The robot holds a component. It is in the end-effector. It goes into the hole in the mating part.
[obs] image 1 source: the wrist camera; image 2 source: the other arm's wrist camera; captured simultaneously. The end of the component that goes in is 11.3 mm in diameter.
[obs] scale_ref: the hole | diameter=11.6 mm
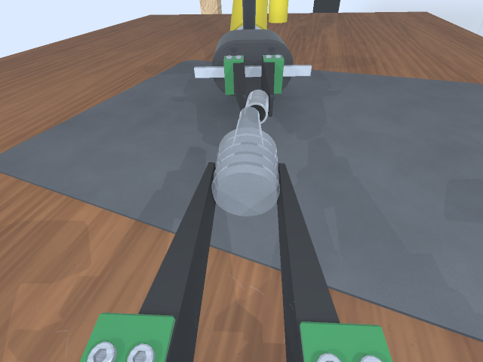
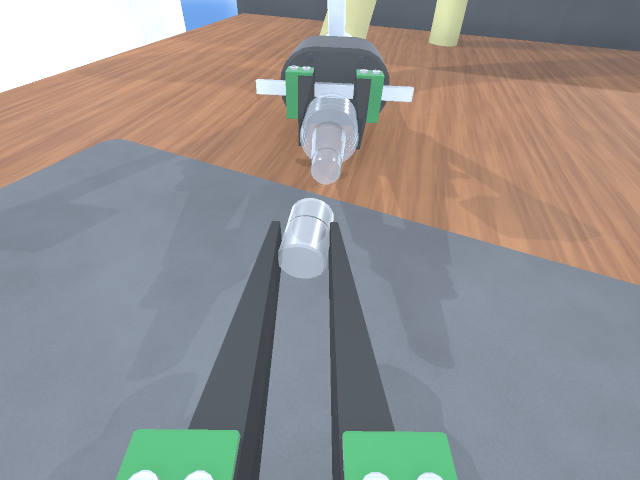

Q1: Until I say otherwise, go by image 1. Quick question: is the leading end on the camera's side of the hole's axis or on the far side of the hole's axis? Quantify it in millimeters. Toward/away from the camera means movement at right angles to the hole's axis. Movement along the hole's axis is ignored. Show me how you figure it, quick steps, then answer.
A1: Image 1: leading end at (249, 115), hole at (255, 114)
Image 2: leading end at (325, 172), hole at (312, 214)
Let g be the gap along the axis, d the offset away from image 1's camera, and s the offset to the right in image 1
s ≈ -3.6 mm
In image 1 it looks 1.2 mm out along the axis: 0.42 g + 0.91 d + 0.02 s = 1.2
In image 2 it looks 17.1 mm out along the axis: 0.64 g - 0.73 d - 0.25 s = 17.1
Solving: g = 17.6 mm, d = -6.7 mm
So: camera's side, 6.7 mm
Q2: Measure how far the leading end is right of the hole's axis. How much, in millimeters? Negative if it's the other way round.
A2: -3.6
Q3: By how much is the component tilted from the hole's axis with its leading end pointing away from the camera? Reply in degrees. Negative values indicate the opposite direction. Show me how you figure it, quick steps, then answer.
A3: If it were straight, the component would be seen about 25° from end-on
It's seen about 29° from end-on
Its back end leans 29 - 25 = 4° away from the camera, so its leading end points towards the camera
So: -4
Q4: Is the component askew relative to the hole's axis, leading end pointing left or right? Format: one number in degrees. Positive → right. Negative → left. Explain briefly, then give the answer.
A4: Leading end at (249, 115)
50 mm back along its center line: (246, 174)
If it were straight, that would be at (238, 166)
The difference has a component of 9.3 px right
At about 2.38 px/mm, that's 9.3 / 2.38 = 3.9 mm
Its back end leans asin(3.9 / 50) = 4° that way, so its leading end points left
So: -4
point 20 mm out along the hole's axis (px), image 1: (253, 128)
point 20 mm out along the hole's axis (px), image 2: (319, 184)
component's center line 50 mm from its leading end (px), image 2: (330, 126)
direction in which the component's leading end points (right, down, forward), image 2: [-0.06, 0.62, -0.78]
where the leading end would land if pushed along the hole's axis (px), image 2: (319, 199)
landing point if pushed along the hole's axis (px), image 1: (252, 103)
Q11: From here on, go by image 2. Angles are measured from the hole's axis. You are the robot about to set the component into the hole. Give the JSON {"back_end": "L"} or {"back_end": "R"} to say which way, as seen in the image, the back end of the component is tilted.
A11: {"back_end": "L"}
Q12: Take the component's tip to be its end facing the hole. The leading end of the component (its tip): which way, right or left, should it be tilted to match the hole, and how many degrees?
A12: Left, 3°
